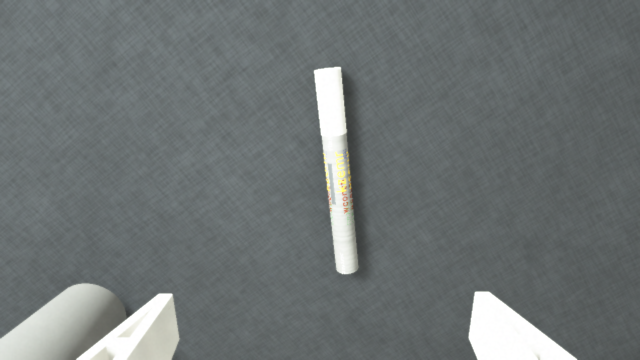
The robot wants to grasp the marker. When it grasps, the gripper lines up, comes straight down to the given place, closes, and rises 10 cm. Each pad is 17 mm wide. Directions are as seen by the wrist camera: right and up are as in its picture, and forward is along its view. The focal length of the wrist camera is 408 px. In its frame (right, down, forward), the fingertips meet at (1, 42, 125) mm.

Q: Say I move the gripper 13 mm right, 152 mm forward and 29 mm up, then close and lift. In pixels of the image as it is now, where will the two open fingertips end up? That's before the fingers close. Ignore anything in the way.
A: (273, 198) and (407, 197)

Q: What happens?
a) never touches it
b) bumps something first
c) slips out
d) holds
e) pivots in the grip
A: d

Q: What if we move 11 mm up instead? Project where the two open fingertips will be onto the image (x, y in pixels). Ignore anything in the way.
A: (176, 281) and (472, 279)

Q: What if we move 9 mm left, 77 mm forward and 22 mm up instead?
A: (212, 220) and (395, 218)

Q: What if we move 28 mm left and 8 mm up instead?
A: (85, 291) and (381, 289)

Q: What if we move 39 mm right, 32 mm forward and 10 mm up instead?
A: (305, 264) and (542, 262)

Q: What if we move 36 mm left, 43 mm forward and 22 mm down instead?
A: (126, 335) and (346, 333)

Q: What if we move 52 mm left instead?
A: (7, 317) and (302, 315)
